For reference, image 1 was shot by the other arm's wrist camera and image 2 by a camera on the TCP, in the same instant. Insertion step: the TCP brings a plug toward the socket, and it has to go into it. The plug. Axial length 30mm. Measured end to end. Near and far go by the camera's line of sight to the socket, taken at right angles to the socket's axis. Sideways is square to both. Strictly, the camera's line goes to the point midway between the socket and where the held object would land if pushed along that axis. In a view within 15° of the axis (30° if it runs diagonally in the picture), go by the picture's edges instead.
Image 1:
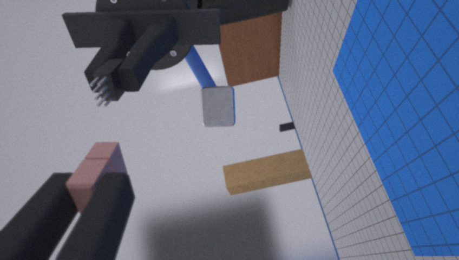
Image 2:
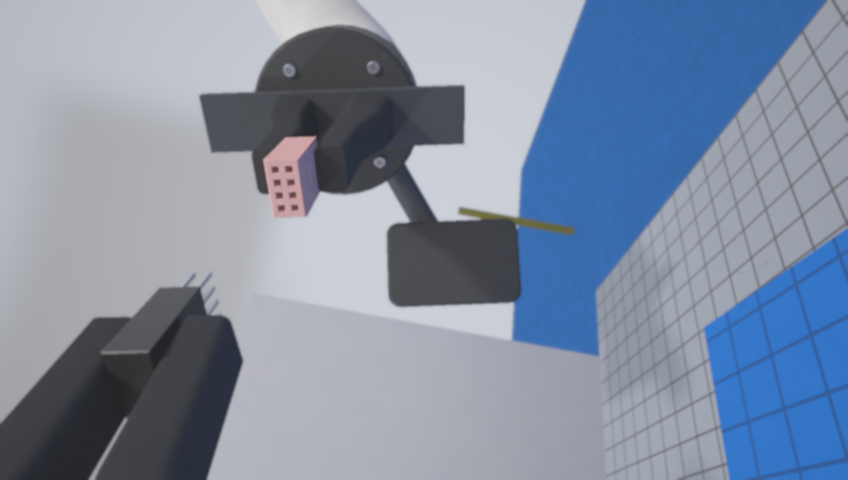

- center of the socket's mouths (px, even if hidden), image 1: x=112, y=157
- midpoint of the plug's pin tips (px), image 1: x=98, y=95
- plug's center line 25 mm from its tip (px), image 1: x=117, y=75
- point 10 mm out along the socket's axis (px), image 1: x=121, y=142
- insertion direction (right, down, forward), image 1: [0.00, 0.54, -0.84]
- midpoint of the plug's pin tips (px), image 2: x=206, y=294
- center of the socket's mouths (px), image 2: x=285, y=189
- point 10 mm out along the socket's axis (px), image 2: x=274, y=203
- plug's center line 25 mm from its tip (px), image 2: x=150, y=369
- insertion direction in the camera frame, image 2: [0.00, -0.43, 0.90]
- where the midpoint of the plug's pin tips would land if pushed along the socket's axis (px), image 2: x=245, y=241
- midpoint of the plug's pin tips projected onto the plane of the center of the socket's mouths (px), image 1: x=68, y=127
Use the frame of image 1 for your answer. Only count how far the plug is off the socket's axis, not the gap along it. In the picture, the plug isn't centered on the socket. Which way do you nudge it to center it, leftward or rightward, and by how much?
Rightward, 19.3 mm
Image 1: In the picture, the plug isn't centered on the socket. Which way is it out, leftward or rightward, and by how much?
Leftward, 19.3 mm
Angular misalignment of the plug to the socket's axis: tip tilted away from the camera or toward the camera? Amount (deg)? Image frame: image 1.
0.0 degrees
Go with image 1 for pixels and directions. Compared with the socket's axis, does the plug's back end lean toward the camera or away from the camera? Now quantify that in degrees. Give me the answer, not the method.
0.0 degrees
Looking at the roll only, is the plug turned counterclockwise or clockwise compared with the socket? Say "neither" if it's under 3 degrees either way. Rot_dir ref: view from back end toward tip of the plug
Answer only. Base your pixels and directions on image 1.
neither
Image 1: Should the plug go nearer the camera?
No
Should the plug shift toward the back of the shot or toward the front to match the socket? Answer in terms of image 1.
Toward the back
